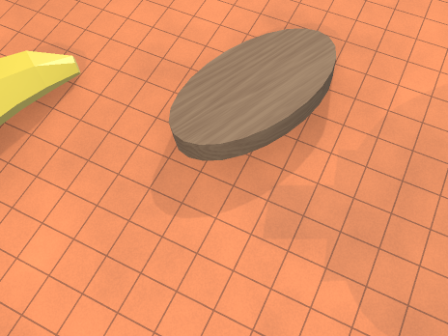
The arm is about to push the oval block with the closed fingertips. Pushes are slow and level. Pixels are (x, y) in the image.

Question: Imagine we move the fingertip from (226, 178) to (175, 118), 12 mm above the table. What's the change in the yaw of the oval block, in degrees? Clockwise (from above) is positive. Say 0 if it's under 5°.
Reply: 25
